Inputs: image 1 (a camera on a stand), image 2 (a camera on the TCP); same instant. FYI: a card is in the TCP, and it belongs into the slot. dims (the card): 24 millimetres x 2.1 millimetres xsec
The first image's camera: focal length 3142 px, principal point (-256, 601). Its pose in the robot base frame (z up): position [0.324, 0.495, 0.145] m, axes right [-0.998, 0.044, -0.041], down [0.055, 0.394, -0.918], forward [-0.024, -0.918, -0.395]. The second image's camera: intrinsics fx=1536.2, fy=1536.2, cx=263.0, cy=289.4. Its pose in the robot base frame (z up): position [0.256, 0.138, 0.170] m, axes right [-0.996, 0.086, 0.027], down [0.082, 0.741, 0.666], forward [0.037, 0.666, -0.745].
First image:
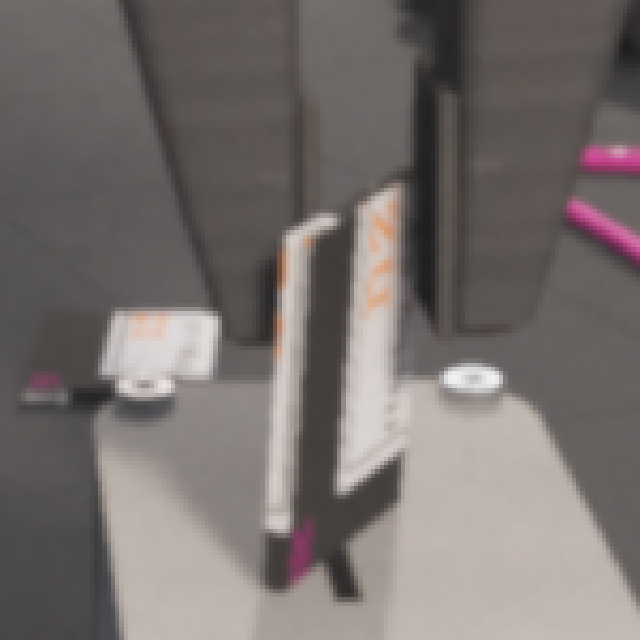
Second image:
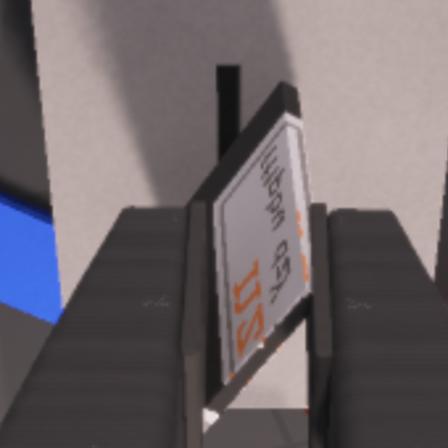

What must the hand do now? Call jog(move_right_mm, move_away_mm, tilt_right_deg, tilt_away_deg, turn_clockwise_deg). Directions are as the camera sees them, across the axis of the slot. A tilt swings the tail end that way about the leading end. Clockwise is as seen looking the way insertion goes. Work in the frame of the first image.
jog(0.0, 0.1, -2, 1, -32)
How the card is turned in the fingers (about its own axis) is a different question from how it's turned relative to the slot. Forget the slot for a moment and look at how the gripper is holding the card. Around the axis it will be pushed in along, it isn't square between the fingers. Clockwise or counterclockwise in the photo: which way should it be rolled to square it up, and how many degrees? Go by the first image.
counterclockwise, 32 degrees
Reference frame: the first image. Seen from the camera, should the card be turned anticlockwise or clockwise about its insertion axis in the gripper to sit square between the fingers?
Anticlockwise
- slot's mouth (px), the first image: (332, 547)
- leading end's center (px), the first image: (332, 545)
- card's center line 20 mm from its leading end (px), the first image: (349, 334)
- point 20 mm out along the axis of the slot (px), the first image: (340, 334)
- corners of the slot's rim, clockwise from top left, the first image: (303, 497), (330, 496), (364, 601), (334, 601)
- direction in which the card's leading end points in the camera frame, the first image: [0.01, 0.91, 0.42]
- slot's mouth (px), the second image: (228, 159)
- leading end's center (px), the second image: (228, 161)
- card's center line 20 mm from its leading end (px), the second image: (238, 287)
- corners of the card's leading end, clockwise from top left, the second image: (280, 78), (297, 87), (181, 237), (165, 230)
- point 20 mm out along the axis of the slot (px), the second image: (231, 281)
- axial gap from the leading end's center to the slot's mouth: 0.2 mm
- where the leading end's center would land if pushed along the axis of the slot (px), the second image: (228, 160)
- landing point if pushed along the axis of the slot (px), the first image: (332, 547)
